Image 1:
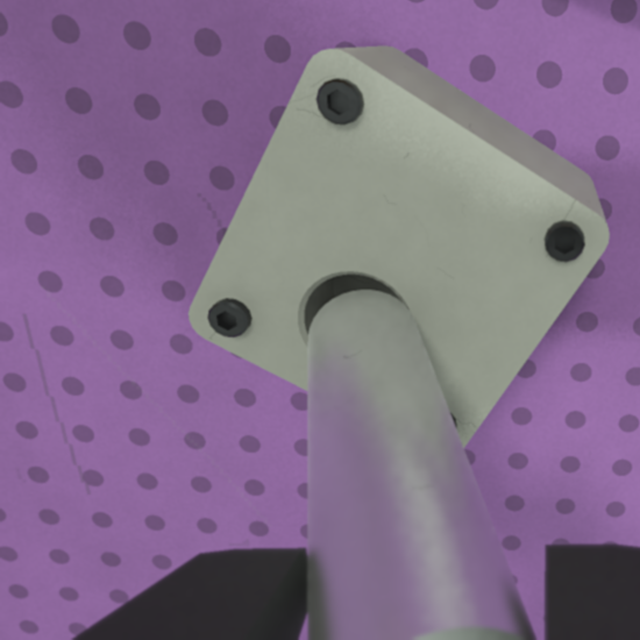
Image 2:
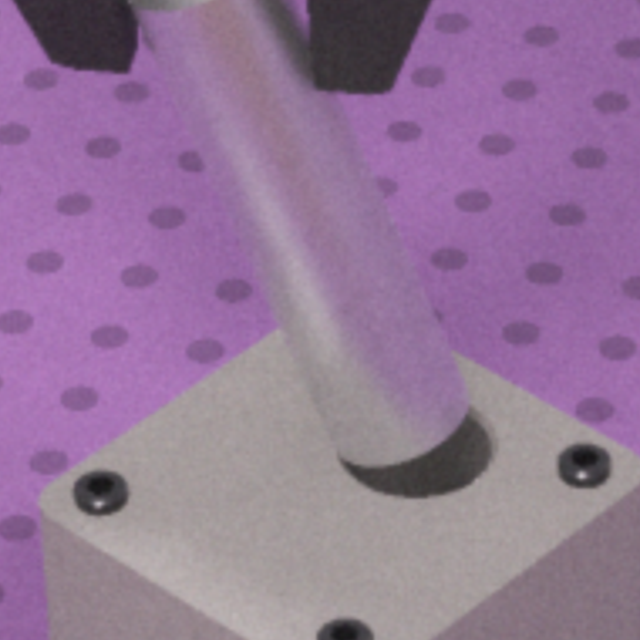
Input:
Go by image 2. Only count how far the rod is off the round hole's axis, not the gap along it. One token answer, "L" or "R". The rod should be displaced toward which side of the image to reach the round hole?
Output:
R
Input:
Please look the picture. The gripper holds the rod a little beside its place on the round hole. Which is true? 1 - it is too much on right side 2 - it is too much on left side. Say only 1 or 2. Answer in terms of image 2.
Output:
2
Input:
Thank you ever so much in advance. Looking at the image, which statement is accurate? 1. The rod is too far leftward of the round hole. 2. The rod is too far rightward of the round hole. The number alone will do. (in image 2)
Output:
1
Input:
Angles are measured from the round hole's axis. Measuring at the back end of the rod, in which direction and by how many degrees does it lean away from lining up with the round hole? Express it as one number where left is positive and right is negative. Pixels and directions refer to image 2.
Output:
+19°
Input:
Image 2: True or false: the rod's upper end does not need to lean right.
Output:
false
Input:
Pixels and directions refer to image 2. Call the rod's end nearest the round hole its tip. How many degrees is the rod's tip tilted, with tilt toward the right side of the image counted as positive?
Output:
19°
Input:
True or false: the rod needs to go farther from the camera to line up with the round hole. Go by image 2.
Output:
False
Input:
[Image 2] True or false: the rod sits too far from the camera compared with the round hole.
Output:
True
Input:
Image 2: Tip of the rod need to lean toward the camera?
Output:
No
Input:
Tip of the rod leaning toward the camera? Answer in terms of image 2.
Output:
Yes
